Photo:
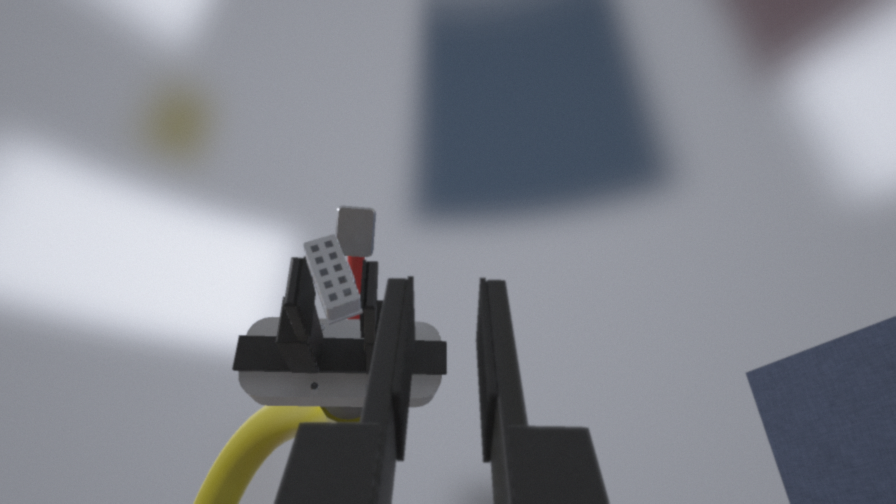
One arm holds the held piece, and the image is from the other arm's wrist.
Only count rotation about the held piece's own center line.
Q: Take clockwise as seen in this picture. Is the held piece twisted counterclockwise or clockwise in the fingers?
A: counterclockwise
